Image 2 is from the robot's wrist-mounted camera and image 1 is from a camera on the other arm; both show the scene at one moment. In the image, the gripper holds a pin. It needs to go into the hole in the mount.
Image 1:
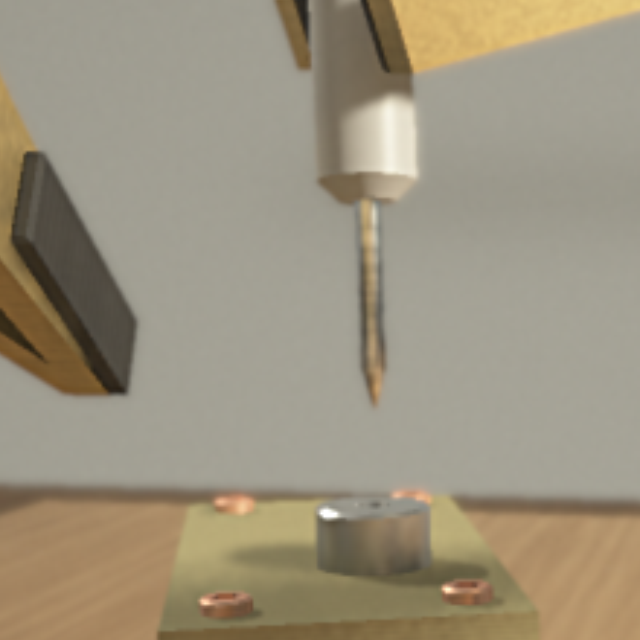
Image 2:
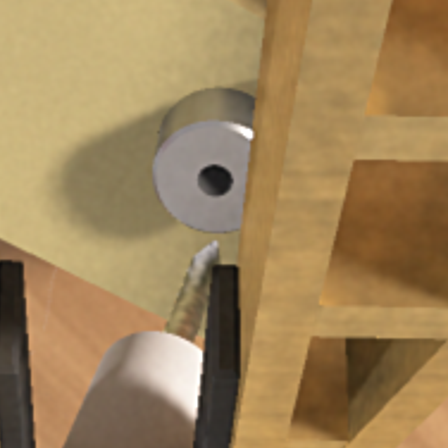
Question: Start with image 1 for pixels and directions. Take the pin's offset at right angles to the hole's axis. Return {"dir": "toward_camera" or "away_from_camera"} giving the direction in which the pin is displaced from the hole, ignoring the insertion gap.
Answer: {"dir": "toward_camera"}
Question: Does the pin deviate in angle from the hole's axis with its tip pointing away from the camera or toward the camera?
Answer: Toward
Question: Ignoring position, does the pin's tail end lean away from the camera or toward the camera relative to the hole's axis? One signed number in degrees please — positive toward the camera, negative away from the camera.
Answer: -8
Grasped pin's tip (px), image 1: (375, 408)
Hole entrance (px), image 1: (372, 504)
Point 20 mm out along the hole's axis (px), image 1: (367, 301)
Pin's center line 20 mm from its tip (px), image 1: (367, 202)
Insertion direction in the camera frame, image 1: [0.00, 0.99, 0.17]
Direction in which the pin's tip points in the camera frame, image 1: [0.03, 1.00, 0.04]
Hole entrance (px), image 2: (215, 180)
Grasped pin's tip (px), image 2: (215, 242)
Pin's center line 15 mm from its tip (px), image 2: (178, 336)
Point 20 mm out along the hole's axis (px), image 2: (195, 313)
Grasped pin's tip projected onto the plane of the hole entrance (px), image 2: (223, 181)
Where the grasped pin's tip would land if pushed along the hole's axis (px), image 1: (377, 505)
